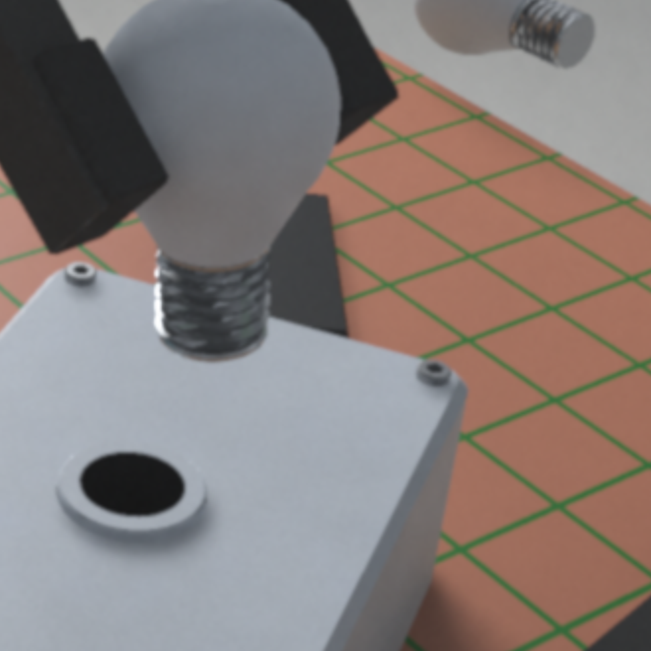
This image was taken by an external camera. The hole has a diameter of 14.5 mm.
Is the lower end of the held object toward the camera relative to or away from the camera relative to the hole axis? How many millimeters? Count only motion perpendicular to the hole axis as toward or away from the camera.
Toward, 9 mm
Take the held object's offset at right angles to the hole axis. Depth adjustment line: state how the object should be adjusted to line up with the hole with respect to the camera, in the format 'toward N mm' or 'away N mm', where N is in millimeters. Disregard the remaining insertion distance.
away 9 mm
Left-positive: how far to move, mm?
8 mm
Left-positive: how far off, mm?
-8 mm
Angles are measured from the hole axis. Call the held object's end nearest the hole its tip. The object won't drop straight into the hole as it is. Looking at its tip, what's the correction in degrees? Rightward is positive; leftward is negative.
-5°
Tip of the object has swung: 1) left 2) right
2
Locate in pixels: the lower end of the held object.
[212, 333]
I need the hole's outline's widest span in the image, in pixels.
106 px
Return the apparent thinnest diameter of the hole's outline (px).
65 px
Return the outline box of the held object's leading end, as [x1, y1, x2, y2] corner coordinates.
[157, 303, 266, 364]
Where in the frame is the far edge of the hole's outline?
[136, 452]
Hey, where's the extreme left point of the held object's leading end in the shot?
[157, 331]
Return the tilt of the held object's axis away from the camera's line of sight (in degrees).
56 degrees
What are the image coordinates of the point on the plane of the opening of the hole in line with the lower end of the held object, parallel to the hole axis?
[190, 531]
